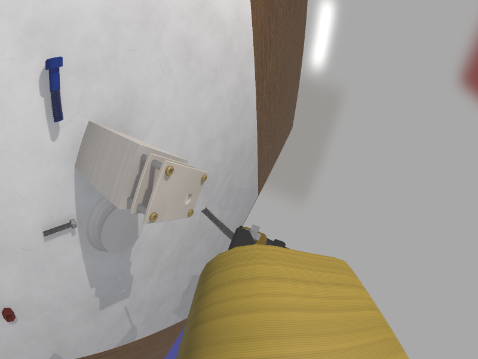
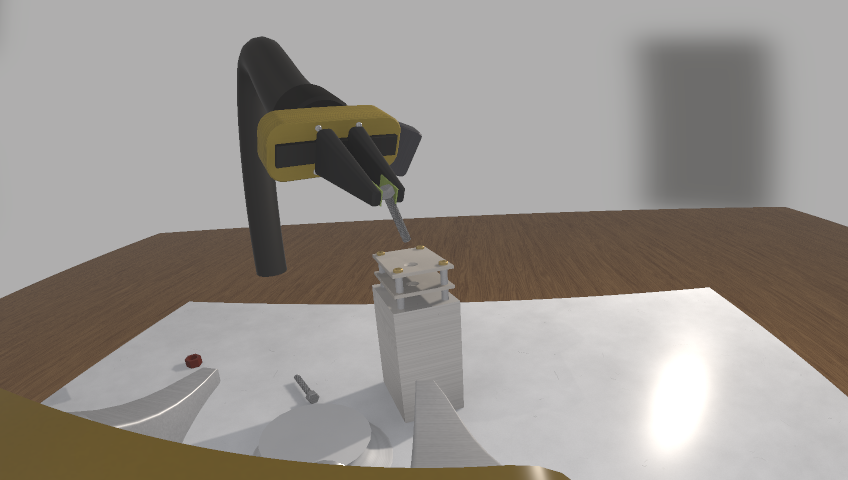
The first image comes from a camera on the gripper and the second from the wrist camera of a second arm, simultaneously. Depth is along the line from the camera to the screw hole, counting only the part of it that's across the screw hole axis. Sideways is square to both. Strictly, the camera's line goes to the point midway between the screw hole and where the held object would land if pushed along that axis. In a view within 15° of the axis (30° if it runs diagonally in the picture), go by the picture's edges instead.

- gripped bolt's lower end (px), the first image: [203, 209]
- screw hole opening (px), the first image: [188, 199]
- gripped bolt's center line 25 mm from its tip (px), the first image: [227, 231]
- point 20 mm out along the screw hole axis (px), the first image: [208, 210]
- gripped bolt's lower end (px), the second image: [406, 239]
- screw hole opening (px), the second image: [410, 264]
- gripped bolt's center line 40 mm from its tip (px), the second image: [385, 191]
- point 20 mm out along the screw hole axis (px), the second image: [408, 236]
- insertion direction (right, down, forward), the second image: [0.07, 0.97, 0.23]
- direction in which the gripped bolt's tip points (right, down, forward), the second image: [0.32, 0.77, 0.55]
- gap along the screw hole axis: 17 mm
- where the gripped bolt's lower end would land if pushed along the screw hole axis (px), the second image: [408, 263]
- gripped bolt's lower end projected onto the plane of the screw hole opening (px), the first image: [186, 199]
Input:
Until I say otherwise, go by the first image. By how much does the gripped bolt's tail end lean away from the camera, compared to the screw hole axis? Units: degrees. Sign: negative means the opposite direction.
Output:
19.9
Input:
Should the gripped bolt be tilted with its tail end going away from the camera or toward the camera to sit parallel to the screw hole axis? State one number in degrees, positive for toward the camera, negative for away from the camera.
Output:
19.9
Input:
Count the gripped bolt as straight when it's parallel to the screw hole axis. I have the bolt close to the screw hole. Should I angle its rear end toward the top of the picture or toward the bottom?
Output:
Top
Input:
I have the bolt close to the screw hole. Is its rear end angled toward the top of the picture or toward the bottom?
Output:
Bottom
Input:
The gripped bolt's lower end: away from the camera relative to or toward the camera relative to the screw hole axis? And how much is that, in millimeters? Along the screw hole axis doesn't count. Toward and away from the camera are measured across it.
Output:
toward, 3 mm
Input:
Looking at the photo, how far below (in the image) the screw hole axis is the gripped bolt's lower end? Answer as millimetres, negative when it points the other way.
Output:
1
